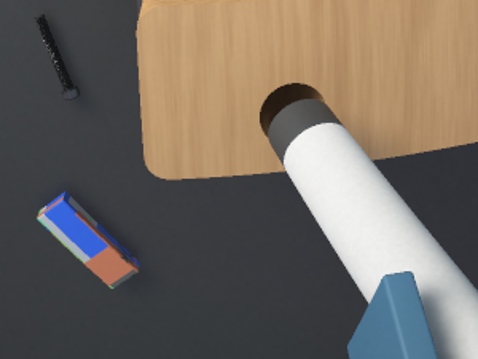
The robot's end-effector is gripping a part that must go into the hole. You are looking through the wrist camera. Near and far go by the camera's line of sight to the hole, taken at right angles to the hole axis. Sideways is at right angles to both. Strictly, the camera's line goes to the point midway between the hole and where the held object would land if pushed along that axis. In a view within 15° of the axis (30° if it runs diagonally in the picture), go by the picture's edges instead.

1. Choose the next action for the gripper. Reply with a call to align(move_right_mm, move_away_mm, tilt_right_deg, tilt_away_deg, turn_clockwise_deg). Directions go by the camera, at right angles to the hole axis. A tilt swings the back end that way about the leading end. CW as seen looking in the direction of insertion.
align(0.1, 0.2, -1, -21, 0)
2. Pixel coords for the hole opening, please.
(293,115)
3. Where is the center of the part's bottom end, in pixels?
(298,124)
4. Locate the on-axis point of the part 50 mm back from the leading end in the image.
(433,313)
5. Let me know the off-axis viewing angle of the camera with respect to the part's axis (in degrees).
43°
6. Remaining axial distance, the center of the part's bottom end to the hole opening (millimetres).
6.1 mm
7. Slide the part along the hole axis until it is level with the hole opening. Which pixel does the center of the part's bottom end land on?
(292,114)
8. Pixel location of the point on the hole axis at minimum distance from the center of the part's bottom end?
(299,125)
